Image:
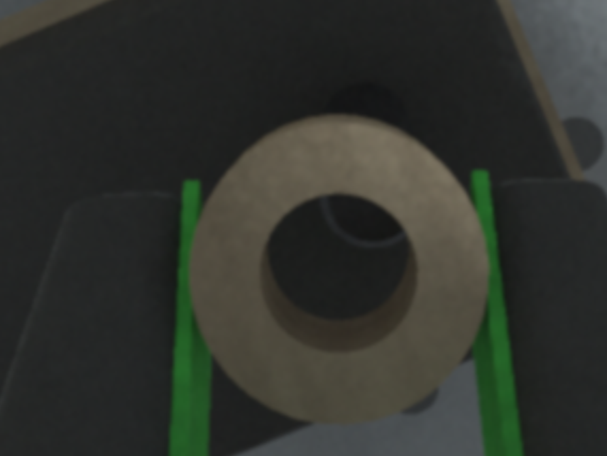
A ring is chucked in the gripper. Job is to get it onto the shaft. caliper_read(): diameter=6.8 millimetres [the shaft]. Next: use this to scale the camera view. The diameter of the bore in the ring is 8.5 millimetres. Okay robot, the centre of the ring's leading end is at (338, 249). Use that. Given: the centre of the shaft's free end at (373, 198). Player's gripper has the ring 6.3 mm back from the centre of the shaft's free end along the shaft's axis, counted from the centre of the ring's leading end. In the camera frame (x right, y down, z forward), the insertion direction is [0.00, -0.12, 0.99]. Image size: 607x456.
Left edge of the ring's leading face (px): (204, 258)
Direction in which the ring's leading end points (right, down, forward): [0.01, 0.06, 1.00]
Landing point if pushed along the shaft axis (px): (337, 219)
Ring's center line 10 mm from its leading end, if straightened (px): (339, 305)
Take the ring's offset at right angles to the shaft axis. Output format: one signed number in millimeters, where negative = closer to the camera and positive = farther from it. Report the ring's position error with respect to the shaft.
1
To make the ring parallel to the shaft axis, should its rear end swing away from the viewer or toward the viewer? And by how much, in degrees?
Away, 10°
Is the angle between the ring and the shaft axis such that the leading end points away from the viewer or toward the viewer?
Away
